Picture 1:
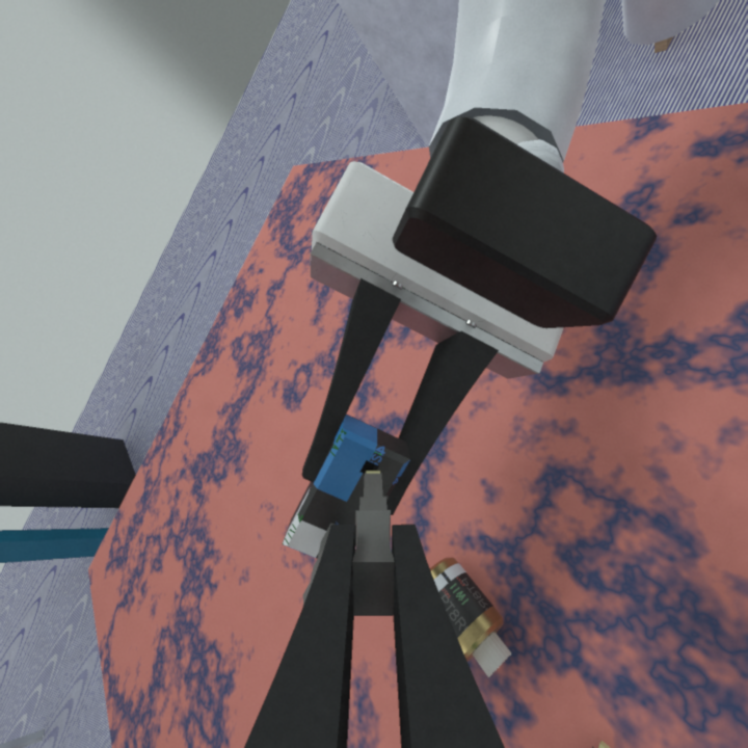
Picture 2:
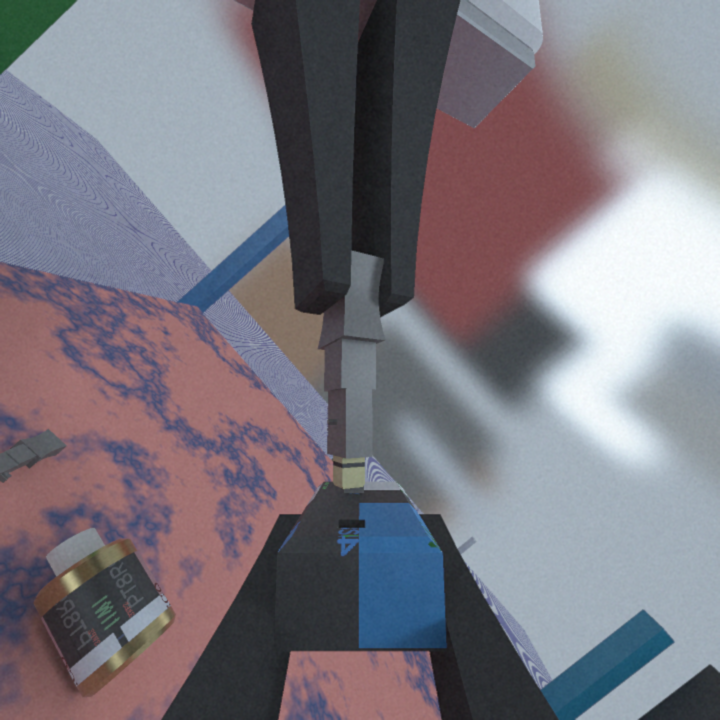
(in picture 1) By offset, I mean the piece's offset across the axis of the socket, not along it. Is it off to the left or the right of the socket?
right
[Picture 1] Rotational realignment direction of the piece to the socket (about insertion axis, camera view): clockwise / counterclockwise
clockwise
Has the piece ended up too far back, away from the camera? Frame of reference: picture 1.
No
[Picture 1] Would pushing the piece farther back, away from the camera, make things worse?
No
